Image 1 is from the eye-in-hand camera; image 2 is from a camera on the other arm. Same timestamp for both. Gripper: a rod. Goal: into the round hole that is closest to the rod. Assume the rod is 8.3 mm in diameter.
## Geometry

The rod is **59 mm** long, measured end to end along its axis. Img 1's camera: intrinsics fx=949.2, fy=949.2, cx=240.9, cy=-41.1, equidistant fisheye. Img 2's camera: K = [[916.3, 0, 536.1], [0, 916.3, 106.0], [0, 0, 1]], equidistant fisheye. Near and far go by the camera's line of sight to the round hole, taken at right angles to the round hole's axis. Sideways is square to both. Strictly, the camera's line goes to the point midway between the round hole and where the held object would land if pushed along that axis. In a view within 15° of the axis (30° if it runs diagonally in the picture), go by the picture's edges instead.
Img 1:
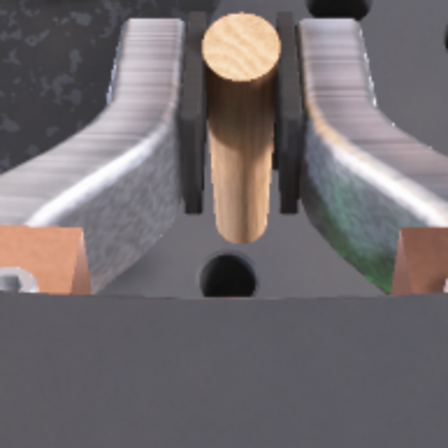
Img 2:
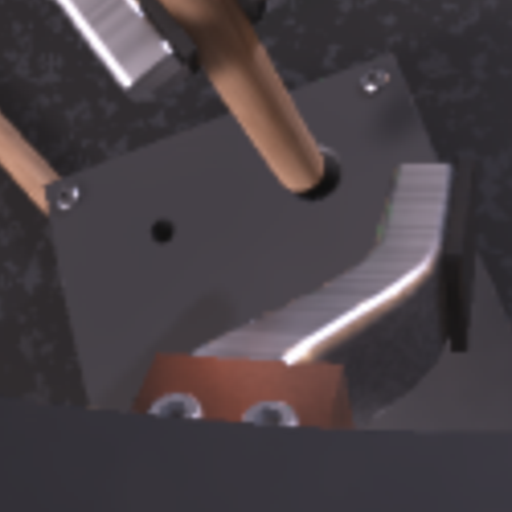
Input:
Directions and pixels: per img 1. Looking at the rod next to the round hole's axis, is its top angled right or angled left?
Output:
Right

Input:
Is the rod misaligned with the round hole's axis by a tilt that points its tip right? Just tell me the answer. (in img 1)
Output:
No

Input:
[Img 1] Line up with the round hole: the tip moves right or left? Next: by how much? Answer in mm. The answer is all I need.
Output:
4.2 mm left

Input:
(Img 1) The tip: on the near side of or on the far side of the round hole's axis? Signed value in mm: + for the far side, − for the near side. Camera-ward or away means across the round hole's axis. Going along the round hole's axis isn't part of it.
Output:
5.2

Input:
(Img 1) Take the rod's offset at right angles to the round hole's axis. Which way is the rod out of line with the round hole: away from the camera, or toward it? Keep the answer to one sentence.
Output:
It is out of line away from the camera.
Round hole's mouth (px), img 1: [227, 280]
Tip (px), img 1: [241, 220]
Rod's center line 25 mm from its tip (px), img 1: [241, 163]
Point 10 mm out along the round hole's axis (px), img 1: [223, 265]
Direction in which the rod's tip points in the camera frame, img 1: [0.00, 0.56, 0.83]
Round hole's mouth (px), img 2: [313, 173]
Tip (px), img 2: [300, 167]
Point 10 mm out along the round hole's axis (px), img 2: [302, 150]
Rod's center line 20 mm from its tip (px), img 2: [267, 114]
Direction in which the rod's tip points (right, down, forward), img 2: [0.02, 0.45, 0.89]
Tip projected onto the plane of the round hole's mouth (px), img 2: [320, 205]
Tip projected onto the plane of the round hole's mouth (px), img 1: [245, 248]
